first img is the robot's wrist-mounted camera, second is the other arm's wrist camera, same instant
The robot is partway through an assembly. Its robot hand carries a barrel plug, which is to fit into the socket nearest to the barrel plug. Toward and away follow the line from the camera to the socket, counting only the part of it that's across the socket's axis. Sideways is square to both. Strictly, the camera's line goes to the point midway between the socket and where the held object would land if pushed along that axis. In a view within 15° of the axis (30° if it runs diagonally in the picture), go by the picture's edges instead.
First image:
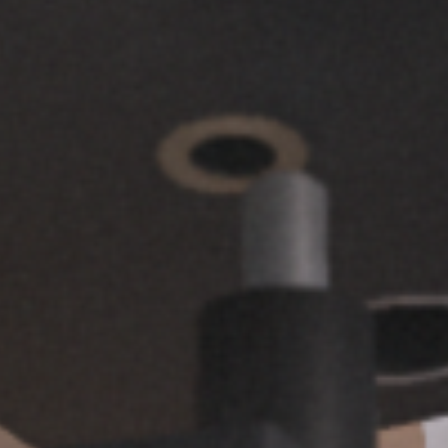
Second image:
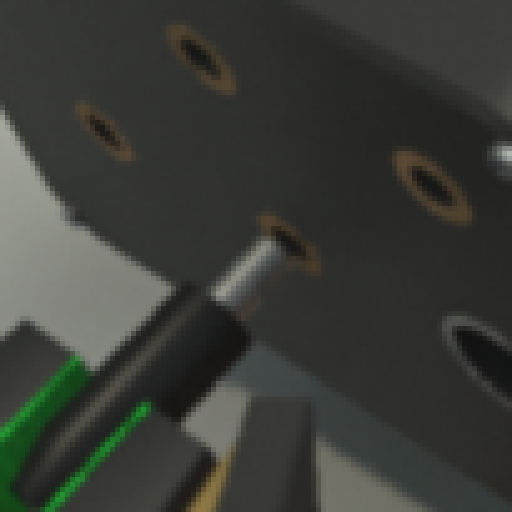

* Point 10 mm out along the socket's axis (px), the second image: (234, 301)
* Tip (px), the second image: (279, 247)
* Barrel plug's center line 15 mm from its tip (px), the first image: (284, 375)
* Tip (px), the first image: (283, 184)
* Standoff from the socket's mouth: 2 mm
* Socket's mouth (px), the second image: (290, 243)
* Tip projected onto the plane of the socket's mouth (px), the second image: (292, 234)
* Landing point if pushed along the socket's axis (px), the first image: (282, 157)
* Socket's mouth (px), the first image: (232, 156)
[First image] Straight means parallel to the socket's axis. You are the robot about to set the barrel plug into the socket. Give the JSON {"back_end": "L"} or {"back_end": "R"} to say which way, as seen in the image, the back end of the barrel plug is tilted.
{"back_end": "L"}
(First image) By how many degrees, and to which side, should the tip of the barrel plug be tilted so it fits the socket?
1.7° to the left
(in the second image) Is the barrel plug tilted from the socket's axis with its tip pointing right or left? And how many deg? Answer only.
Left, 0.8°
